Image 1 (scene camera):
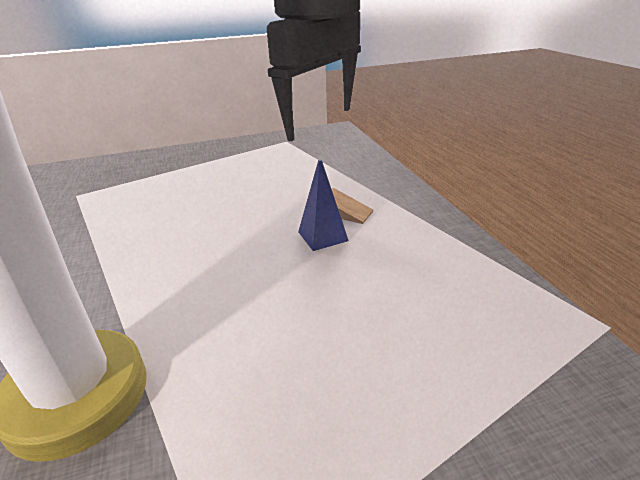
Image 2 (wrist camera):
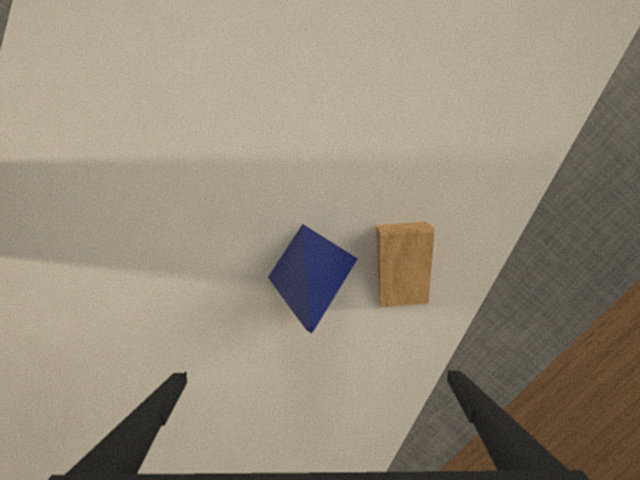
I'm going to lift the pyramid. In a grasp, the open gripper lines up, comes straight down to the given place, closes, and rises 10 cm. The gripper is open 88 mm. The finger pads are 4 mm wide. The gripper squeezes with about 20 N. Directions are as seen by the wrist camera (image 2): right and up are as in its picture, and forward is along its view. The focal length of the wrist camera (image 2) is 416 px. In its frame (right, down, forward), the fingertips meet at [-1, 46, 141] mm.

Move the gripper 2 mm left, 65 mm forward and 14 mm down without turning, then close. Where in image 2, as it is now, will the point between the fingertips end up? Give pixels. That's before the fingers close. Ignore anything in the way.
[313, 362]

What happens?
The fingers miss it, and close on air.

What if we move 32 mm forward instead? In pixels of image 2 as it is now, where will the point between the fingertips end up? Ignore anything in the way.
[317, 351]

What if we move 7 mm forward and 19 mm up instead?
[317, 315]

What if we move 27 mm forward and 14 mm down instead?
[317, 388]

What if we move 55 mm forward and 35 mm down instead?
[318, 412]

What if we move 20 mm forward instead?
[317, 359]

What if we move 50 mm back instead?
[316, 451]

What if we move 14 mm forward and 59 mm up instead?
[317, 204]
